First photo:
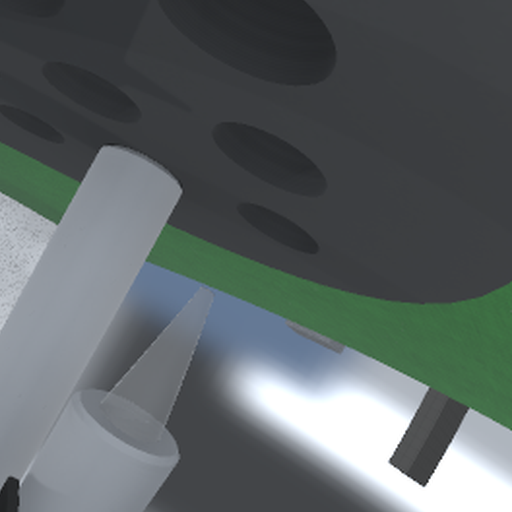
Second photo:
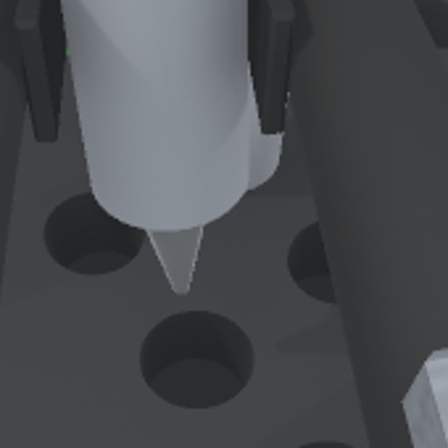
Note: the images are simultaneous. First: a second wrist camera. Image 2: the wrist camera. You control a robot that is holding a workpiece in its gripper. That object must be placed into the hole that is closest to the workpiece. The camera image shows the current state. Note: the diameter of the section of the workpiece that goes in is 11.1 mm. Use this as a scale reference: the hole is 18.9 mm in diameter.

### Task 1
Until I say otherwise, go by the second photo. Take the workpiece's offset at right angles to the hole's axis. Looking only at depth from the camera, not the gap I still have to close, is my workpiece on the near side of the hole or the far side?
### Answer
It's on the far side.

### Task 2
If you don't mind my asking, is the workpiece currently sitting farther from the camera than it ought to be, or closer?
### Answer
farther

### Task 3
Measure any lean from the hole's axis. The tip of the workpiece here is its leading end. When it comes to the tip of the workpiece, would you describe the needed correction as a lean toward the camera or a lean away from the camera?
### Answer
Away

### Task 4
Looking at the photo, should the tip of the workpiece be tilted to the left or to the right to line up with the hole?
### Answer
To the left.

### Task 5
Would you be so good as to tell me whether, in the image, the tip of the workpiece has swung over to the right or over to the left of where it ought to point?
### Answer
It has swung 3° over to the right.
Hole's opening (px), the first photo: [268, 160]
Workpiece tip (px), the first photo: [208, 290]
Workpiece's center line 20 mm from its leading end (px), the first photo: [142, 400]
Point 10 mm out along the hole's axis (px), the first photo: [239, 217]
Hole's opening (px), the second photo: [196, 358]
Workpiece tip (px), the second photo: [181, 288]
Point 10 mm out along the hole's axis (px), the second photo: [197, 336]
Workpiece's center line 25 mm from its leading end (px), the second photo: [169, 173]
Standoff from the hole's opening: 21.0 mm
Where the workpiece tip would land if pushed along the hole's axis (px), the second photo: [182, 341]
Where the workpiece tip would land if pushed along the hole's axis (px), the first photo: [270, 172]

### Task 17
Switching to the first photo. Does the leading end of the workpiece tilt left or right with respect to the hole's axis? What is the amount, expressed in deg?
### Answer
1° right
